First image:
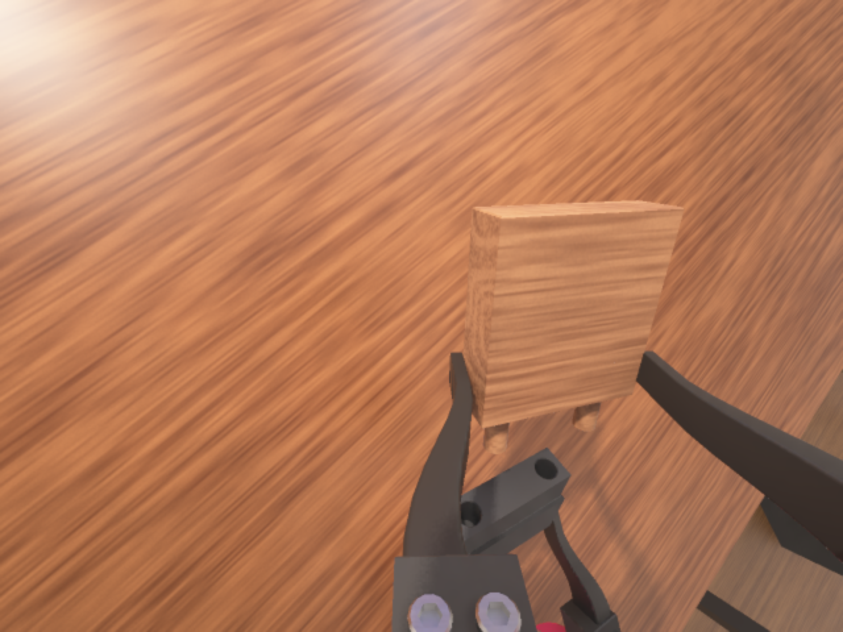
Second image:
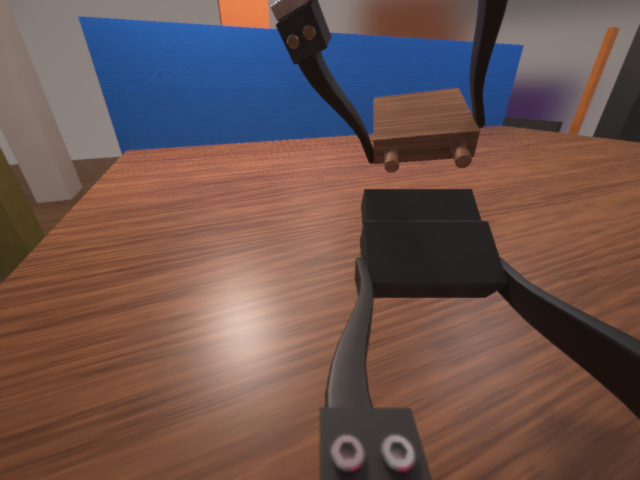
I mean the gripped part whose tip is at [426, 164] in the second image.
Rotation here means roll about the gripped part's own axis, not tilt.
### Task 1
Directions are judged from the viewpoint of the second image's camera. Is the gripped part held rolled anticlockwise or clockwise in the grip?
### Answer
Clockwise

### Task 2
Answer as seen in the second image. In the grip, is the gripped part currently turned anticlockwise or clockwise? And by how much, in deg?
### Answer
16.5° clockwise

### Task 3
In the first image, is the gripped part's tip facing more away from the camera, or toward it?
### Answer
Away

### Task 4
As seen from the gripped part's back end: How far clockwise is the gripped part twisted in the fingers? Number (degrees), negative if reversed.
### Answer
-16.5
